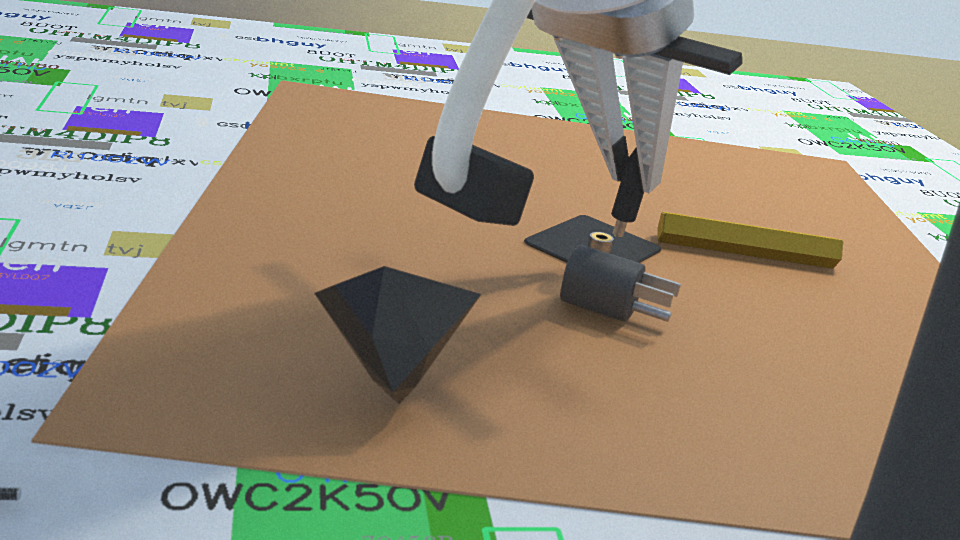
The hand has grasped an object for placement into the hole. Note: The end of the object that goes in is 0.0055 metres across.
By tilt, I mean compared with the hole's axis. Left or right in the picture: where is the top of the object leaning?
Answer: Right
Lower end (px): (617, 235)
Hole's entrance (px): (601, 236)
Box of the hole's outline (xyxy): [595, 234, 607, 239]
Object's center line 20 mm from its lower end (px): (628, 200)
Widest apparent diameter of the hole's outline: 12 px
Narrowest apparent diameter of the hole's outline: 5 px
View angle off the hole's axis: 67°
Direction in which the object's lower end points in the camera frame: [-0.20, 0.85, 0.49]
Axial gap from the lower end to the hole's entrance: 3.0 mm
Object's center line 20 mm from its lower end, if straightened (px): (625, 198)
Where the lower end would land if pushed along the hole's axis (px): (616, 241)
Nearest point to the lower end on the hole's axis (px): (603, 231)
